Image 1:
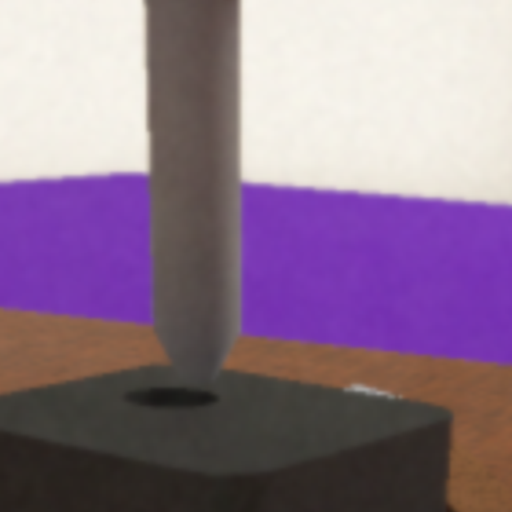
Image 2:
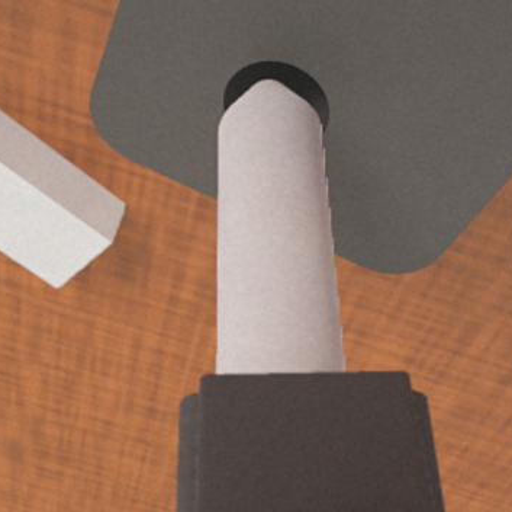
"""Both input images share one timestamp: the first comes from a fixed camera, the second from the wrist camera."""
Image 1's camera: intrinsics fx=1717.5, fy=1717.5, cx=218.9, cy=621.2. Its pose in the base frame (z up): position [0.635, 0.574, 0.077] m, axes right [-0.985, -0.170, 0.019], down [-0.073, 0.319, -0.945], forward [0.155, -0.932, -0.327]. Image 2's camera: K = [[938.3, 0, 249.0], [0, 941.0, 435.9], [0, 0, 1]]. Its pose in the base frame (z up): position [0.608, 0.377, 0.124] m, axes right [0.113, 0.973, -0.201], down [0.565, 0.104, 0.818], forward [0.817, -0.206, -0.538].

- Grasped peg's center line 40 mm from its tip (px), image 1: [193, 67]
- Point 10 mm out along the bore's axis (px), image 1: [171, 322]
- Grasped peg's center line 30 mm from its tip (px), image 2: [277, 286]
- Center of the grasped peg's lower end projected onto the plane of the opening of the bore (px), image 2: [273, 82]
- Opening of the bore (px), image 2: [276, 109]
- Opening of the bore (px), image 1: [170, 397]

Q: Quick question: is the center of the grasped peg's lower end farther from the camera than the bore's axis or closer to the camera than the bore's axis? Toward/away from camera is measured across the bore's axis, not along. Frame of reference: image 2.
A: Closer

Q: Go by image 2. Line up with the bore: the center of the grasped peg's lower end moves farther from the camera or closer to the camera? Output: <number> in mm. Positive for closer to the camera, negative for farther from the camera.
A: -3.4
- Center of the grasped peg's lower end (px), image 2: [268, 98]

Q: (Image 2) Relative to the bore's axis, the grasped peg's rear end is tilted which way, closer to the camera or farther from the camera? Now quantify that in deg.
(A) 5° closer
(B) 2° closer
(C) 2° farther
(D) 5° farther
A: A
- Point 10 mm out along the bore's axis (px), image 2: [259, 164]
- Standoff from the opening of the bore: 2.9 mm
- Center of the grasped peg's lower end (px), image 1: [198, 377]

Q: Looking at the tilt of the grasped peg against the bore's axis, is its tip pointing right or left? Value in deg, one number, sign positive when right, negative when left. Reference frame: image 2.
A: -12

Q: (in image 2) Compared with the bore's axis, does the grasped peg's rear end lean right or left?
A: Right
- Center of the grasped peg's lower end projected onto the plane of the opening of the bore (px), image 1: [197, 399]

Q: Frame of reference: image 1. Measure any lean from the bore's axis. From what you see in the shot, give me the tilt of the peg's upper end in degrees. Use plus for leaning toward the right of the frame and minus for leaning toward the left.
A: -2°

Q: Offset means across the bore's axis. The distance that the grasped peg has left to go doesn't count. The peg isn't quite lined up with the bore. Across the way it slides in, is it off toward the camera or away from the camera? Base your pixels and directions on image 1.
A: toward
